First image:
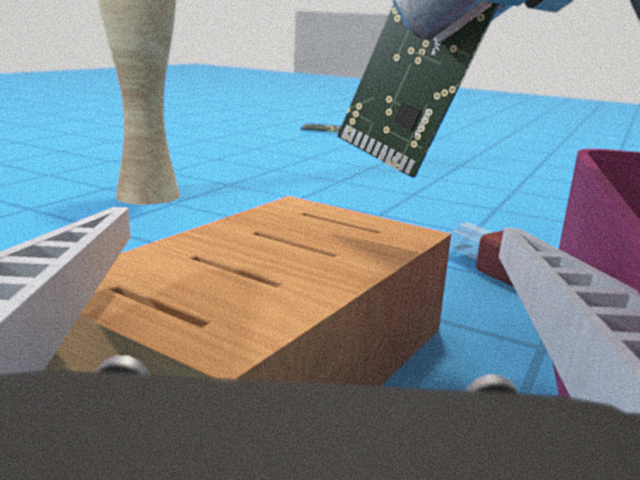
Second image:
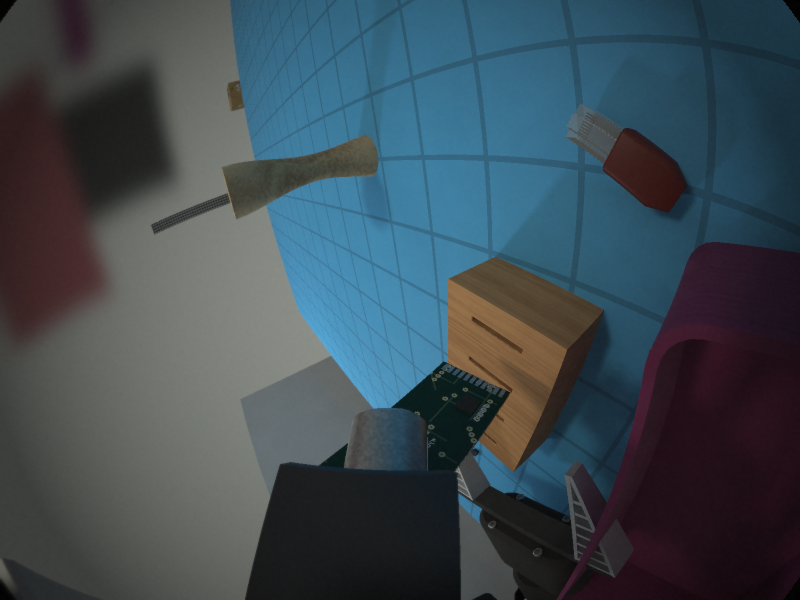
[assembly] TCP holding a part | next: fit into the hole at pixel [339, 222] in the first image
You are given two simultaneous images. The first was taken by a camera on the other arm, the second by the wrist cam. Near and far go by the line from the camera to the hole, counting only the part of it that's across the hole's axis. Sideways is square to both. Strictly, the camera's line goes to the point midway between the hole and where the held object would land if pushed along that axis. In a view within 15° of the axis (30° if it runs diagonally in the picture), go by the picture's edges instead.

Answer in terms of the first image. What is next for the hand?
Swing the part's tail end 20° left, pivoting on its leading end. Move the part 8 mm left and 5 mm to the far side. Then push it straight in.
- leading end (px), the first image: (374, 156)
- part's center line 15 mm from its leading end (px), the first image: (399, 101)
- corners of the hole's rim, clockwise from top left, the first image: (301, 214), (305, 212), (381, 231), (377, 233)
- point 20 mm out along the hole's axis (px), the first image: (344, 150)
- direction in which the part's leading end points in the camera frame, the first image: [-0.38, 0.86, 0.33]
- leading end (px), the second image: (475, 378)
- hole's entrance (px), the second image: (495, 334)
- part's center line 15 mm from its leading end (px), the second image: (451, 405)
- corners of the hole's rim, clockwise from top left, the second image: (472, 316), (522, 349), (521, 354), (471, 321)
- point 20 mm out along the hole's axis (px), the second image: (455, 361)
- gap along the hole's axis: 20 mm
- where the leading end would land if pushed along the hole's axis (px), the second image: (515, 348)
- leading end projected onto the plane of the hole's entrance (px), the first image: (369, 230)
